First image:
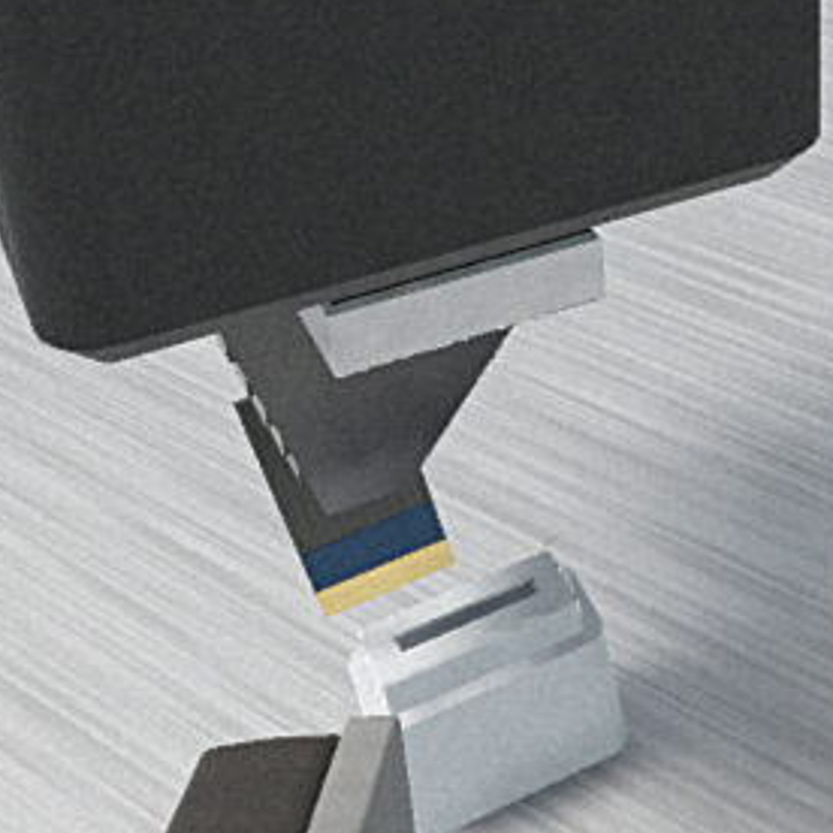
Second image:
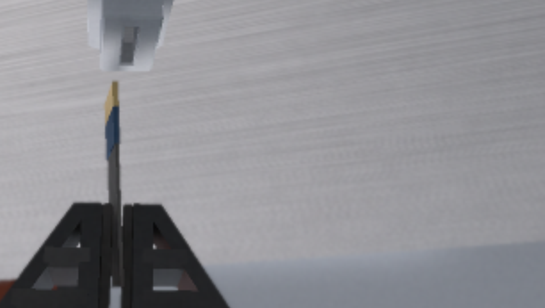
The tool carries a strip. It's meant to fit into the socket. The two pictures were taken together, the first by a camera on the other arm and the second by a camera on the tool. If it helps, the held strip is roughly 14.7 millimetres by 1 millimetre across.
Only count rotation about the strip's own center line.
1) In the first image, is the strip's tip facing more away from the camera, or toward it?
away
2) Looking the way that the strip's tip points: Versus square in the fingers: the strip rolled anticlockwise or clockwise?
clockwise
